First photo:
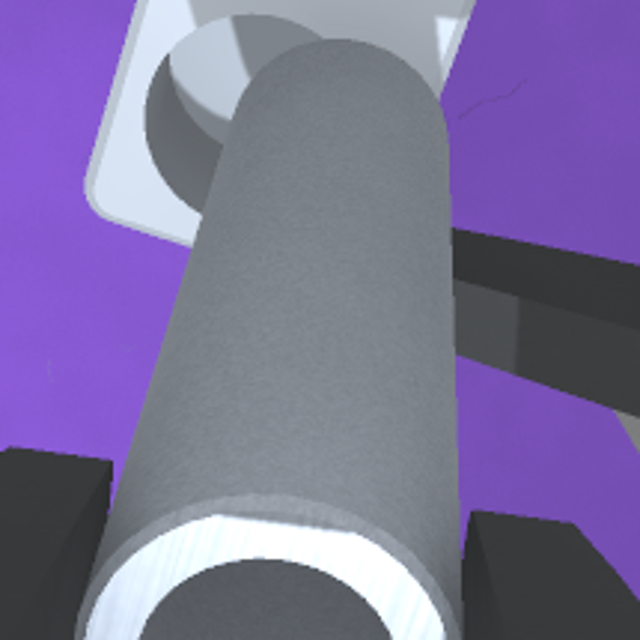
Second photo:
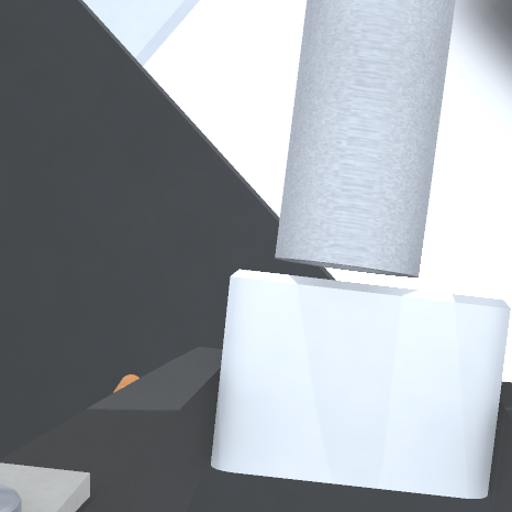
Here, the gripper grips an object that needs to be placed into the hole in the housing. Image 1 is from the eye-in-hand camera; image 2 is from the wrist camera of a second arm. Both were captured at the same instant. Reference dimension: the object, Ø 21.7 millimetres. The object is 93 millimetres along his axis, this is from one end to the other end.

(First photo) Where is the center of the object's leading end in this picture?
x=338, y=147

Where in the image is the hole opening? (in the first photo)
x=255, y=124

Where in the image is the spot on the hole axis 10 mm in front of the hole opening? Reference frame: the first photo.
x=247, y=158

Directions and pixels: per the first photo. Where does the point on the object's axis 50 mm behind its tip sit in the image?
x=310, y=354

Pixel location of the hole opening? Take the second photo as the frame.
x=339, y=281

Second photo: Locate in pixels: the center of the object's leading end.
x=347, y=268

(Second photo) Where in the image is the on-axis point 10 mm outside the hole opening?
x=346, y=219

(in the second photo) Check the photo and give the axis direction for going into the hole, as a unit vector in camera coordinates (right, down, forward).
[-0.11, 0.99, 0.06]

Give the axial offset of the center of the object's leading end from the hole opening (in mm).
2 mm

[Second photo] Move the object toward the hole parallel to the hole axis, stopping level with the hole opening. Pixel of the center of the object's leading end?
x=345, y=281

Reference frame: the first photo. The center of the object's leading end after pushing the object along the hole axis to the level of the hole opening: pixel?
x=339, y=140

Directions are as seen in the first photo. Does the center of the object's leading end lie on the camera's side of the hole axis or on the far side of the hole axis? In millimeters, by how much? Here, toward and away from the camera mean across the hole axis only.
0 mm

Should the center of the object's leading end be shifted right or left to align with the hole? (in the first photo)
Left

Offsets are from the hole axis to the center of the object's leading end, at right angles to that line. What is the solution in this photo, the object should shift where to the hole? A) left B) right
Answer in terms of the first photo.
A

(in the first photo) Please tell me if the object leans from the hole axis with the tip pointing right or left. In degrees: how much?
Right, 0.5°

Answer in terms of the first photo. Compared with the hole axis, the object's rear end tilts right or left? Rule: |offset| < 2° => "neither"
neither

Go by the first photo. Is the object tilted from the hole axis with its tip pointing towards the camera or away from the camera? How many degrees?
Away, 1.0°
